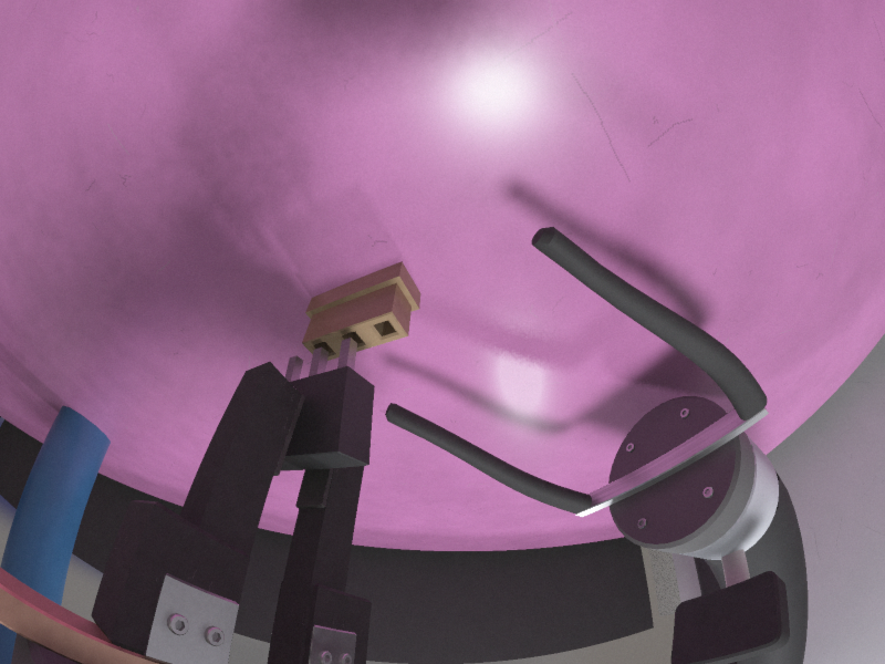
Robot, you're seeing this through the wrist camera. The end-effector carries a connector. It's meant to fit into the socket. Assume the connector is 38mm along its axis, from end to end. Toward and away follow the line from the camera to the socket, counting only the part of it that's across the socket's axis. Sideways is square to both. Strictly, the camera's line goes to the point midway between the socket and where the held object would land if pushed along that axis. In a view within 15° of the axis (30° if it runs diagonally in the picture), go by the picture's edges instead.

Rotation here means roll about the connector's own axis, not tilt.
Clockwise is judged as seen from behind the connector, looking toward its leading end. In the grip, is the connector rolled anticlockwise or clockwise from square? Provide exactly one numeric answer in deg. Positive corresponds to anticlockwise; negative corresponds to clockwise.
0
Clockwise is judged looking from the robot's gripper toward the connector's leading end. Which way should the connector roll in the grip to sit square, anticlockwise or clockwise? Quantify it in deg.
0 degrees
